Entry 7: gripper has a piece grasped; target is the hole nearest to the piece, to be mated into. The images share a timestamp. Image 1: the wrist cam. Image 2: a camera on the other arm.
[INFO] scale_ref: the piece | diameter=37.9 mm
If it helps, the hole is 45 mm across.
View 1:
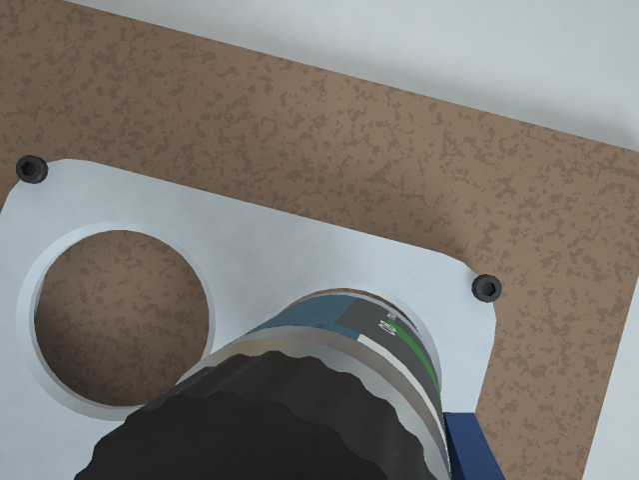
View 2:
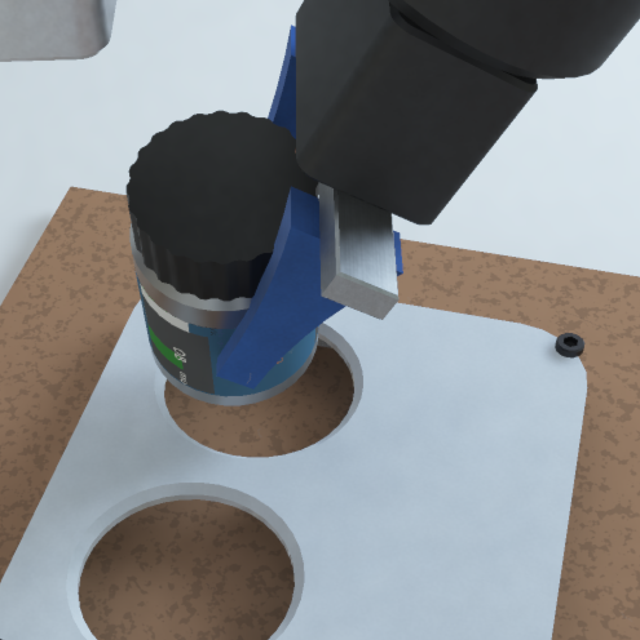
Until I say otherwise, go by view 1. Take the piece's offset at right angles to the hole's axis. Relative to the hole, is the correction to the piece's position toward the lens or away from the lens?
Away from the lens

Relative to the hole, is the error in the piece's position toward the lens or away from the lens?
Toward the lens

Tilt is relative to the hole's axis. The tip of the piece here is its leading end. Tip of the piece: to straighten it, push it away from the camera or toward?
Toward

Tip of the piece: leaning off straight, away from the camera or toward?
Away

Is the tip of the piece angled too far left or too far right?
Too far right

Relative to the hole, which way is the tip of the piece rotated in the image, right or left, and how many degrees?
Right, 13 degrees
